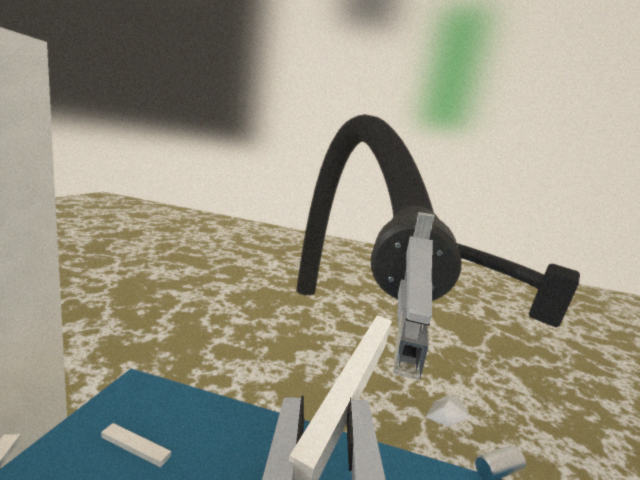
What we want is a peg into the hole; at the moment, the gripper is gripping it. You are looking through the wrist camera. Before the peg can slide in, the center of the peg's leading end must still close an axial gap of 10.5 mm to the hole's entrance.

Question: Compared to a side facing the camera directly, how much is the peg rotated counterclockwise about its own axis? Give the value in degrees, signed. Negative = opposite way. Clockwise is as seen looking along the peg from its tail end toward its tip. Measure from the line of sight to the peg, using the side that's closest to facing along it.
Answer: 12
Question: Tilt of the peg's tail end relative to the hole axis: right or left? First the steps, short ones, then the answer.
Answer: Tip at [381, 331]
50 mm back along its center line: [345, 395]
If it were straight, that would be at [369, 403]
The difference has a component of 24.9 px left
At about 2.62 px/mm, that's 24.9 / 2.62 = 9.5 mm
Its tail end leans asin(9.5 / 50) = 11° that way, so its tip points right
Answer: left
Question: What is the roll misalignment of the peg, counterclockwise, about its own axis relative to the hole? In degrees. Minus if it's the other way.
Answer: -3
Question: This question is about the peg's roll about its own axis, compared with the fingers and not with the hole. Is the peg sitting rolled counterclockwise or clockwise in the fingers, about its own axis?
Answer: clockwise
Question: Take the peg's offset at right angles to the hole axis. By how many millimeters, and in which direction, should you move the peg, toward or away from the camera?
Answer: 22.9 mm away from the camera
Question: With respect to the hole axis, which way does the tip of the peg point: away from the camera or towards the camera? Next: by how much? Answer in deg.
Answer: 1° away
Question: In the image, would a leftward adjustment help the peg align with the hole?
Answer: No
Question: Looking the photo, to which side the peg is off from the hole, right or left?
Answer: Left
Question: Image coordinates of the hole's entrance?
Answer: [410, 360]
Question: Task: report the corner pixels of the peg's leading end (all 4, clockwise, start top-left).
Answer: [377, 315], [391, 321], [385, 346], [370, 340]
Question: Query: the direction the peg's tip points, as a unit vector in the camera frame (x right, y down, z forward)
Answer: [0.43, -0.28, 0.86]
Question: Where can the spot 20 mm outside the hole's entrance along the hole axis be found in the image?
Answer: [409, 385]
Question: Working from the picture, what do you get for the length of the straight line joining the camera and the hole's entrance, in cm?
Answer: 21.1 cm
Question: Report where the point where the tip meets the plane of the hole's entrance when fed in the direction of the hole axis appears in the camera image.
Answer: [382, 320]
